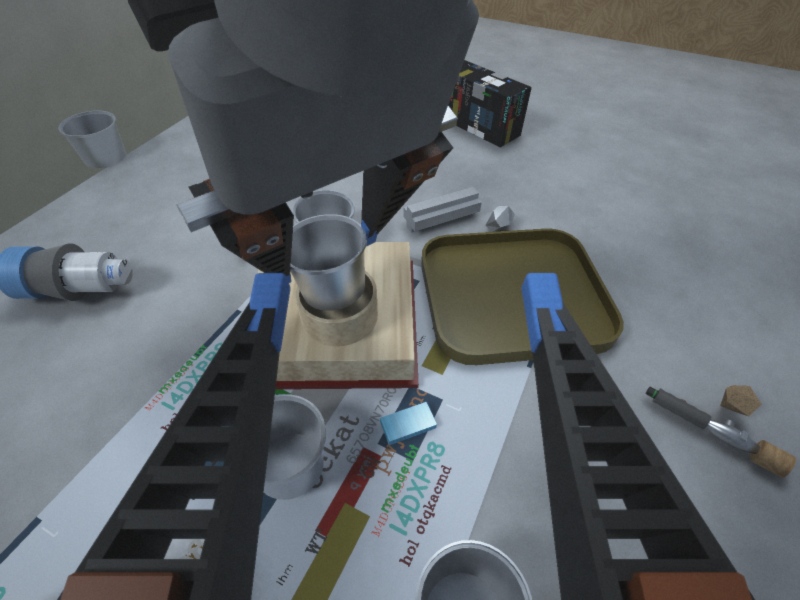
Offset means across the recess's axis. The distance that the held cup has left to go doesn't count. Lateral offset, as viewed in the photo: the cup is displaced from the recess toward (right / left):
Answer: Left
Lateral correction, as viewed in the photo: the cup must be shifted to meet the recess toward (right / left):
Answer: Right
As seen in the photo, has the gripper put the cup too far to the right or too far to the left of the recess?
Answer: It has put it too far to the left.
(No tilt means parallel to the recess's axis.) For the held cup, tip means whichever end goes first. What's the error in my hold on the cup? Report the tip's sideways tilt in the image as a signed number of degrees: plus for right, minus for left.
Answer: 4°
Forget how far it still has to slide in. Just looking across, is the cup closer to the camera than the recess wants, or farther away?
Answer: farther away
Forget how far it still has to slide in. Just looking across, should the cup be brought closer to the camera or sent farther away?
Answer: closer
